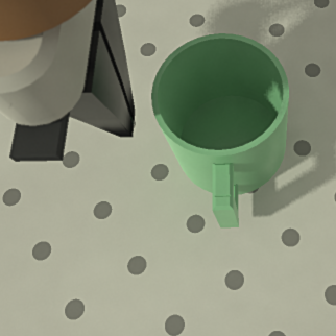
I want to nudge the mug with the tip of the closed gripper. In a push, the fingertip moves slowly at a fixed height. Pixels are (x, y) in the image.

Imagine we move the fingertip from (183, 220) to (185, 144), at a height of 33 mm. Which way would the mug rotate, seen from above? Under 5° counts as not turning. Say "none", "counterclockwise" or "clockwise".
clockwise
